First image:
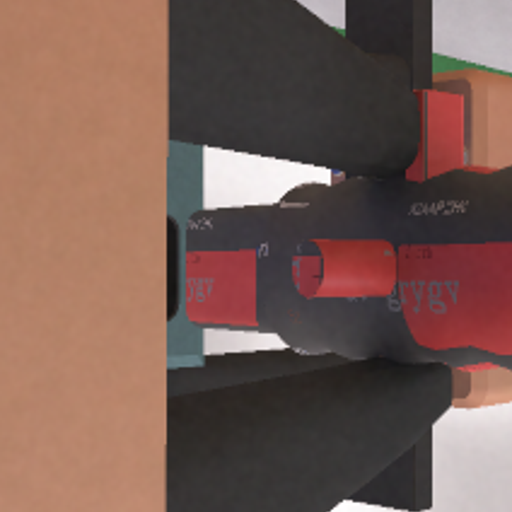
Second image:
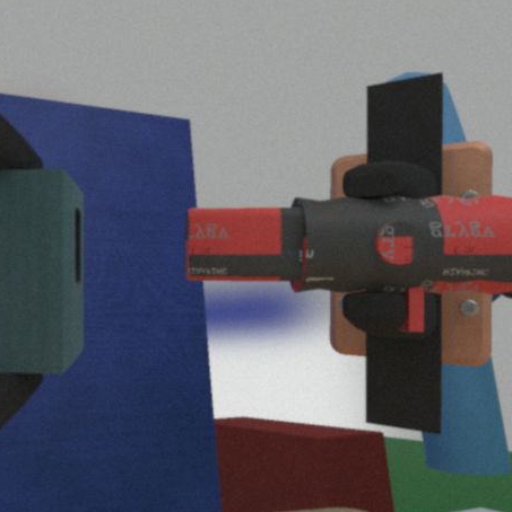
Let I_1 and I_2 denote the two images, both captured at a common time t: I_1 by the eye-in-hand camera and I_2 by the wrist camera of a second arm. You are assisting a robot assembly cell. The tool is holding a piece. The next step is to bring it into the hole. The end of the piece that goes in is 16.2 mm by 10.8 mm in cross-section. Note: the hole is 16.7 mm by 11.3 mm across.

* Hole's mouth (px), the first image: [142, 268]
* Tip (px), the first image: [221, 268]
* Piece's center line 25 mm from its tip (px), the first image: [319, 268]
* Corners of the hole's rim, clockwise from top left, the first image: [106, 213], [177, 215], [176, 320], [105, 323]
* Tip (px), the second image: [186, 245]
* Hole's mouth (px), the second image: [78, 245]
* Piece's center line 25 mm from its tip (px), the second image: [300, 245]
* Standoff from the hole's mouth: 25 mm
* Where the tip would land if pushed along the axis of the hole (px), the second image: [78, 245]
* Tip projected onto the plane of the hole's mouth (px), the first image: [143, 268]
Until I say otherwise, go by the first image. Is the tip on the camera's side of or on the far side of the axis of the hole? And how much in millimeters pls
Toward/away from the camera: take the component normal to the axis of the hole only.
0 mm
